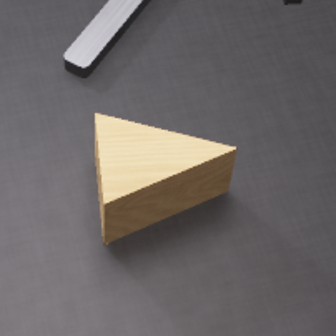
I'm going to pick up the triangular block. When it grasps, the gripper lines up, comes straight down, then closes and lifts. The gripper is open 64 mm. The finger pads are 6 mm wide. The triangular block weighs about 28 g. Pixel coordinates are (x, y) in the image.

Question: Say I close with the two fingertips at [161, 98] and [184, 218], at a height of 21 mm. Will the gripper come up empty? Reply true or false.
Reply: false
